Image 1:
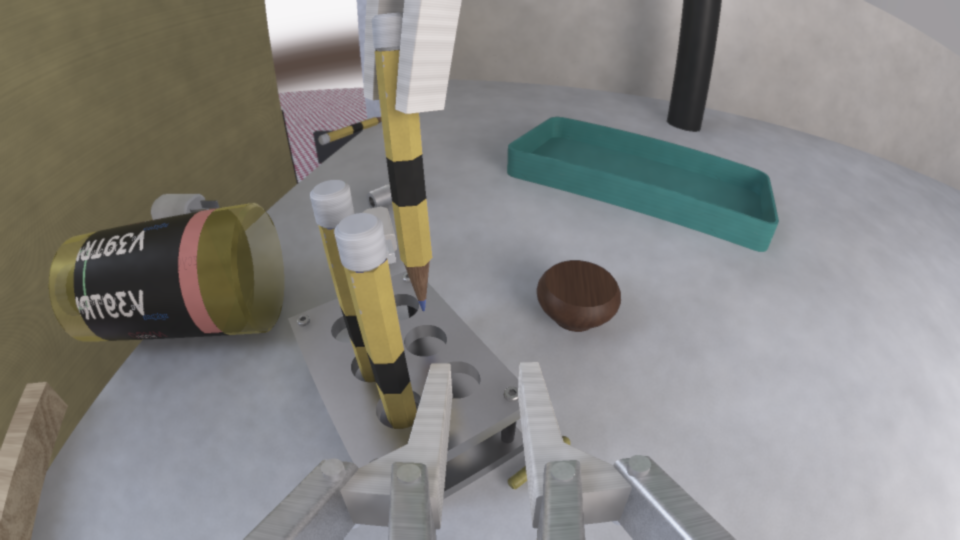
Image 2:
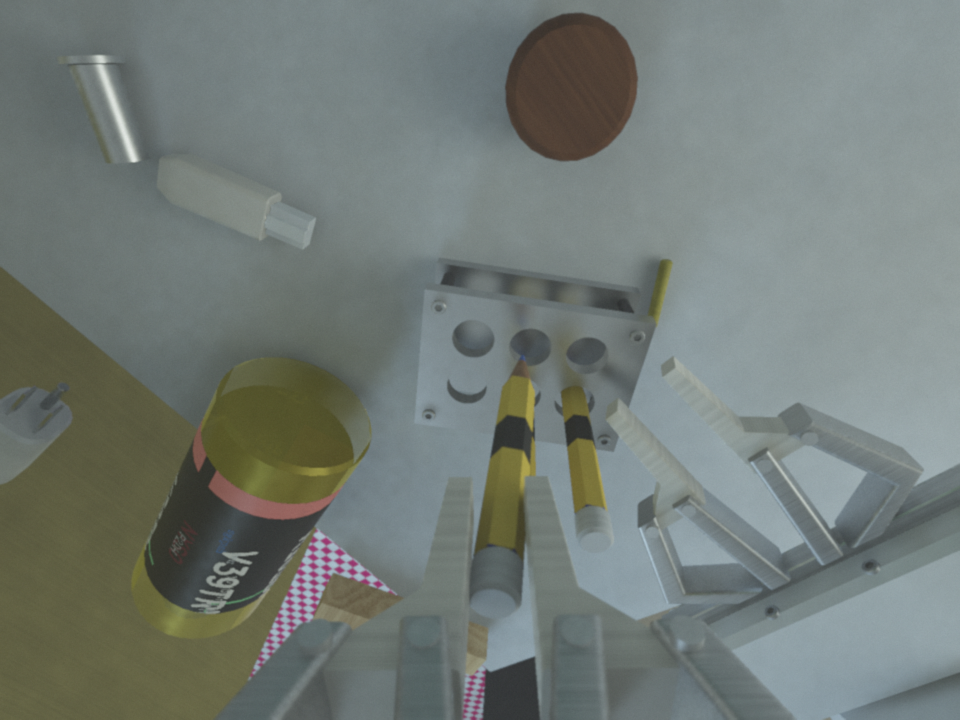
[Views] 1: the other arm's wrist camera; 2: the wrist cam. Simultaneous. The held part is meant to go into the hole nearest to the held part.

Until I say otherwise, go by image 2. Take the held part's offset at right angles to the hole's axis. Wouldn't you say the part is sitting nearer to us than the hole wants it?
Yes
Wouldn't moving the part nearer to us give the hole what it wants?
No
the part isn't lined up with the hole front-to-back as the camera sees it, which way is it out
forward, toward the camera
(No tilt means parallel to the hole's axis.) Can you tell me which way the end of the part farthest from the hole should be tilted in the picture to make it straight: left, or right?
Right
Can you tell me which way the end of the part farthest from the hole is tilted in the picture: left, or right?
Left
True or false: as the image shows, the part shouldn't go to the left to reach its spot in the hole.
True
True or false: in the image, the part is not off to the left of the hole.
False
